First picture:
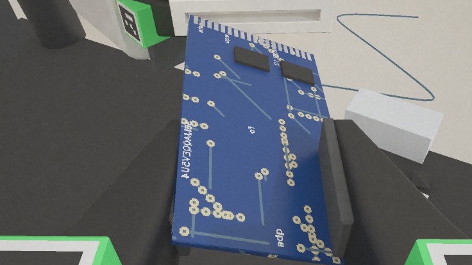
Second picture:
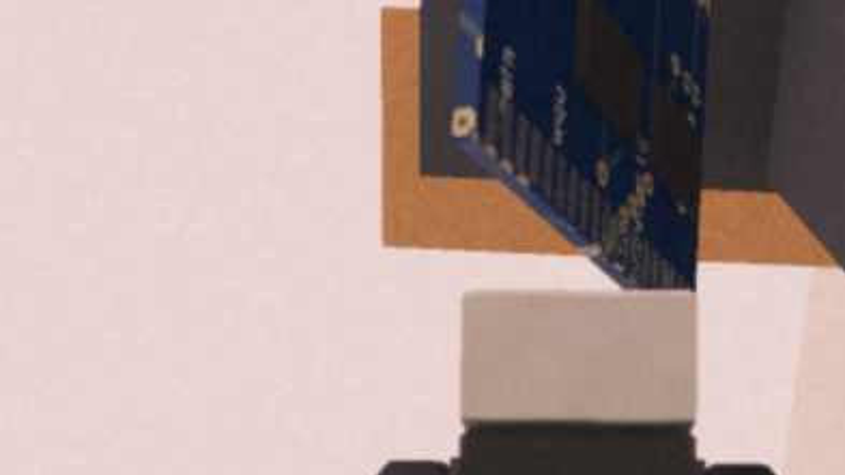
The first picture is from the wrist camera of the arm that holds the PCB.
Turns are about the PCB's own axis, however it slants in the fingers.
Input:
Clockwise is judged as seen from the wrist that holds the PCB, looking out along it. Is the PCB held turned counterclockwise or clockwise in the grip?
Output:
Clockwise
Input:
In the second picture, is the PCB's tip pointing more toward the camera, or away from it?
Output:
Toward
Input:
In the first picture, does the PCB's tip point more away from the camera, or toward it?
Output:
Away
